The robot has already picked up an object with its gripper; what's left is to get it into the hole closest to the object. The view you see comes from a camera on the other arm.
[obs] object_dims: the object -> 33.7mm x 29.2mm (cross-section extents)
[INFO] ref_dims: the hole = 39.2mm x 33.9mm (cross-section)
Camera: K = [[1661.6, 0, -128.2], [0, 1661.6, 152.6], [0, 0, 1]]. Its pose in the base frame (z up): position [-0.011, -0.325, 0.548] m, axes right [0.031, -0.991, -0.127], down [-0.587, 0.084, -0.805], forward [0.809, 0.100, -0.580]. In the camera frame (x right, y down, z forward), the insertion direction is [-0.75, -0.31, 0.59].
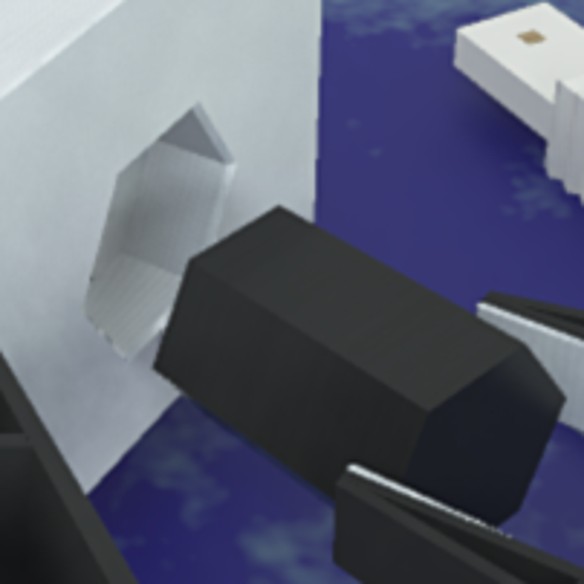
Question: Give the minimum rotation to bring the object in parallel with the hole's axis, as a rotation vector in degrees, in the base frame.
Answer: [3, -2, 15]
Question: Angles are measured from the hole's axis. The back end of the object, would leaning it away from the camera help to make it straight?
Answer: Yes
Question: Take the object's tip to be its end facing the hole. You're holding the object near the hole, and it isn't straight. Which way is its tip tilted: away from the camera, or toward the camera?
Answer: away
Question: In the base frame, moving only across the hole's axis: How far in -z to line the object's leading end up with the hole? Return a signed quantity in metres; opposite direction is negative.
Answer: -0.004
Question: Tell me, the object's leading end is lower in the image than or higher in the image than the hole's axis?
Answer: Lower
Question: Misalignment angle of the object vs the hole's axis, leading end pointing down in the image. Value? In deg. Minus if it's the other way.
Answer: -8
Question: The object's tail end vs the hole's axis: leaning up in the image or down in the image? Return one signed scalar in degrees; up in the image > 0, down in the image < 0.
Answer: -8
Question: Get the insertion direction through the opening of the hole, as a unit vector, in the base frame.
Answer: [0.63, 0.77, 0.00]
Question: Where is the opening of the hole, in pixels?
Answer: (162, 234)
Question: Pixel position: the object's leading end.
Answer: (241, 311)
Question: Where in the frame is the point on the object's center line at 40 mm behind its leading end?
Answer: (466, 457)
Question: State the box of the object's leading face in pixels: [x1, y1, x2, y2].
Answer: [156, 210, 321, 409]
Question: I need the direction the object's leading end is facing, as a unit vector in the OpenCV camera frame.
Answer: [-0.54, -0.38, 0.75]
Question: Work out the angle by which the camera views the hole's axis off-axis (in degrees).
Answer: 64°
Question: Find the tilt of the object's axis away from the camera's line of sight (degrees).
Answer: 55°
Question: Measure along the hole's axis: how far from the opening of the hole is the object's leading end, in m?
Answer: 0.016 m
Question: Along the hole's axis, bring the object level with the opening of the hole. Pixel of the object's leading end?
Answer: (146, 272)
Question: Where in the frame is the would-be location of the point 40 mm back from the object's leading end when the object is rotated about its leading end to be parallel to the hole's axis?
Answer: (513, 424)
